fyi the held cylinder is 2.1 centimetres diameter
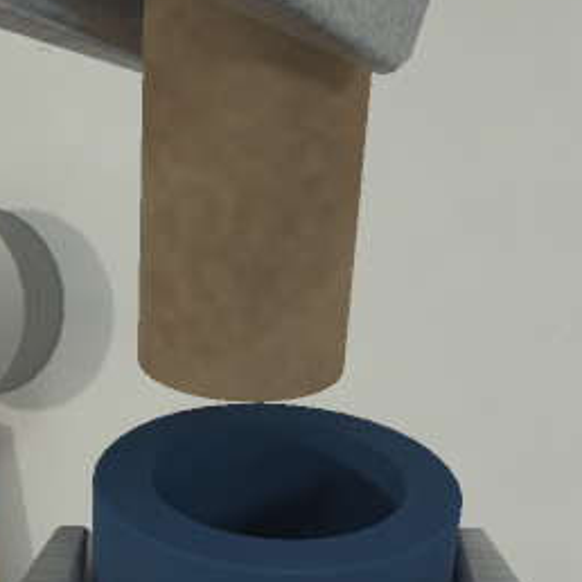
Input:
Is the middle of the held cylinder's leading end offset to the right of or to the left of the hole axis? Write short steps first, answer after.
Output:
Tip at (240, 360), hole at (277, 476)
Gap along the axis ≈ 8.5 mm
Pushed straight in, it lands at (236, 436)
Its miss has a component of 43.7 px to the left
Scale that way ≈ 9.82 px/mm
Offset = 43.7 / 9.82 = 4.5 mm
Final answer: Left
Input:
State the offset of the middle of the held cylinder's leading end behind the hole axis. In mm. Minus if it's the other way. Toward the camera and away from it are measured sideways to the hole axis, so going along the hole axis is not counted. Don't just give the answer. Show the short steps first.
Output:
Tip at (240, 360), hole at (277, 476)
Gap along the axis ≈ 8.5 mm
Pushed straight in, it lands at (236, 436)
Its miss has a component of 37.5 px away from the viewer
Scale that way ≈ 4.3 px/mm
Offset = 37.5 / 4.3 = 8.7 mm
Final answer: 8.7
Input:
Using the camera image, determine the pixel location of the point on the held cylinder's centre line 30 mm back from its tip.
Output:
(257, 56)
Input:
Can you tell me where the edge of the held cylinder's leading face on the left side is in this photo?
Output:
(138, 354)
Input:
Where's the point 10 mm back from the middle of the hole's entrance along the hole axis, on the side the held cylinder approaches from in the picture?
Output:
(284, 383)
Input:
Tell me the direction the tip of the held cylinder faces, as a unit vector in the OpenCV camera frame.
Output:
[-0.05, 0.88, 0.47]
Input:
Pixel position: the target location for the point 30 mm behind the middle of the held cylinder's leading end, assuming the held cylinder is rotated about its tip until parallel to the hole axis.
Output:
(257, 56)
